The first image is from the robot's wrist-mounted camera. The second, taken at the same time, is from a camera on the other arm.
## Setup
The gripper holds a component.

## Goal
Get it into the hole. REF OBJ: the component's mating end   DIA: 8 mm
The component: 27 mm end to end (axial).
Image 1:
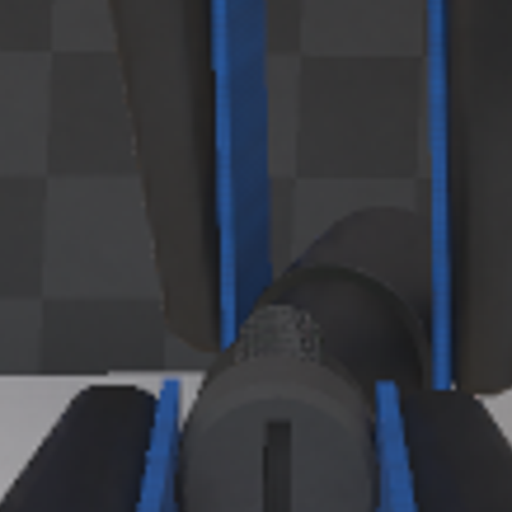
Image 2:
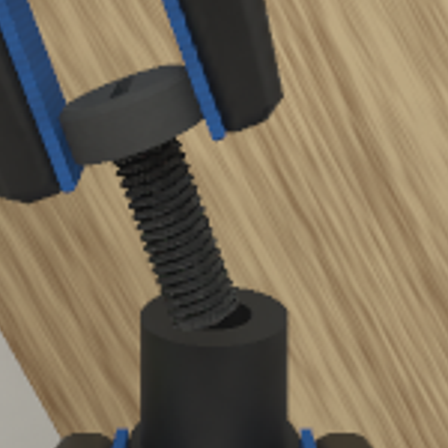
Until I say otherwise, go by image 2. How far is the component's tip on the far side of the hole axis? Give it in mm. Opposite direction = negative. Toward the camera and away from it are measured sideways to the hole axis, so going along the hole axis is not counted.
-9.5
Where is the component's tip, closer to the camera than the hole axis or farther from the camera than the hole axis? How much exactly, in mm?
closer, 9.5 mm
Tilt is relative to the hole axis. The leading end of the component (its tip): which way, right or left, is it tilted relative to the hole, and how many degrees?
Right, 19°
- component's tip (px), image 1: (279, 346)
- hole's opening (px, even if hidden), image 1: (284, 432)
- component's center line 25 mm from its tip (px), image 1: (277, 478)
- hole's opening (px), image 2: (214, 313)
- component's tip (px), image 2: (205, 313)
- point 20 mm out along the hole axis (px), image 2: (214, 151)
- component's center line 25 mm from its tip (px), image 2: (129, 104)
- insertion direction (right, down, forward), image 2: [0.00, 0.99, 0.11]
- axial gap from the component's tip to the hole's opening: 4.0 mm
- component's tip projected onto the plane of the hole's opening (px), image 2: (205, 348)
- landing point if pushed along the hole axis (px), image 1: (294, 330)
